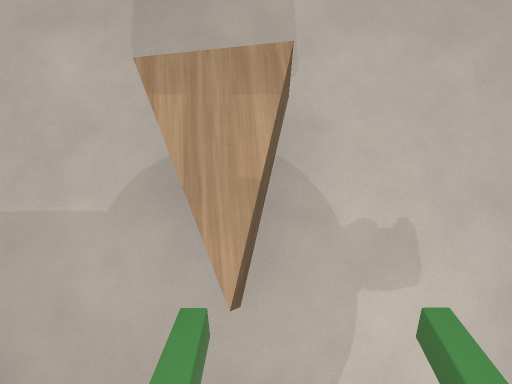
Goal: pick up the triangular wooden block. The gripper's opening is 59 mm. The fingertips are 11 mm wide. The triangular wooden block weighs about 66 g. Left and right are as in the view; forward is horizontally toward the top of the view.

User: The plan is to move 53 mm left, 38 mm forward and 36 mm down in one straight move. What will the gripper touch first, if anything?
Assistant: The triangular wooden block

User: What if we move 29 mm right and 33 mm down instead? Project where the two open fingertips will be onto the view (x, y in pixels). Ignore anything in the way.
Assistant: (302, 315) and (463, 315)
